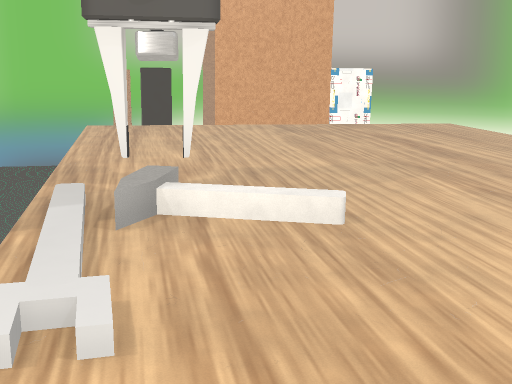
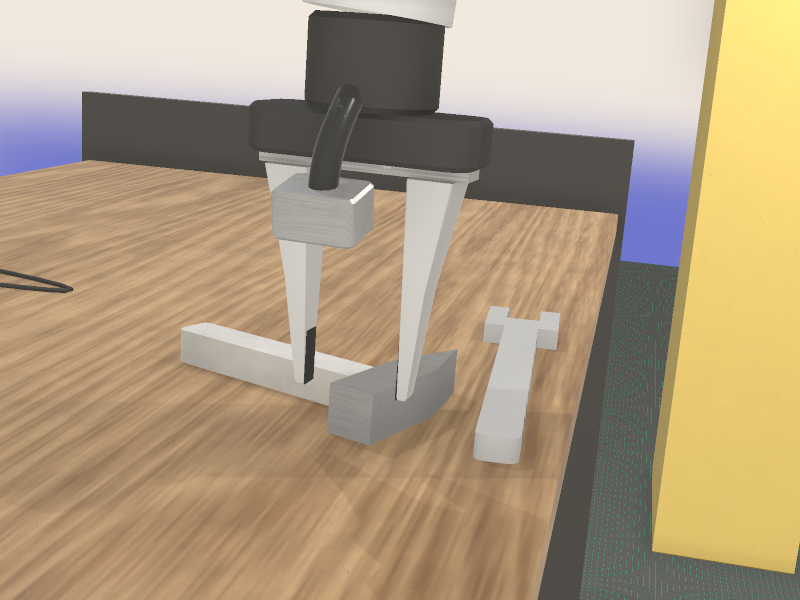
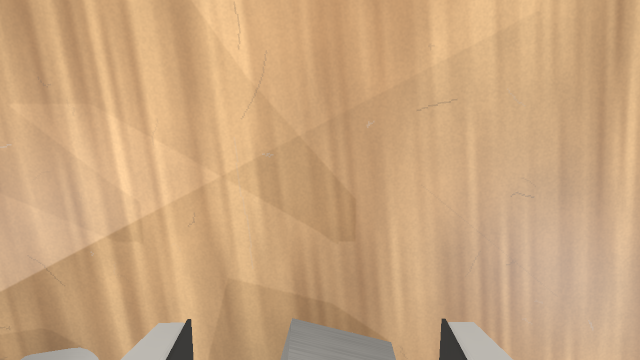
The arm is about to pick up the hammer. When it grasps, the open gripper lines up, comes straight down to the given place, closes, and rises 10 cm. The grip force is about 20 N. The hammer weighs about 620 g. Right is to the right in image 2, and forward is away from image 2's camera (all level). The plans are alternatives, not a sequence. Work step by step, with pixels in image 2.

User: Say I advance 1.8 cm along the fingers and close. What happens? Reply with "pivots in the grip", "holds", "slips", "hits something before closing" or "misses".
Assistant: Open fingertips: [307, 413] and [395, 430]
Their height above the table: 1.6 cm
Way in: clear.
Between the pads: nothing. They close 0.7 cm to the side of it.
Answer: misses

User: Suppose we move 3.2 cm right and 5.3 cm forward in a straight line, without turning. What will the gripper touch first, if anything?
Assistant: Path of the gripper's tip: [353, 389] to [412, 364]
Height above the table: 3.4 cm to 3.4 cm
Nothing is in the way.
Answer: Nothing
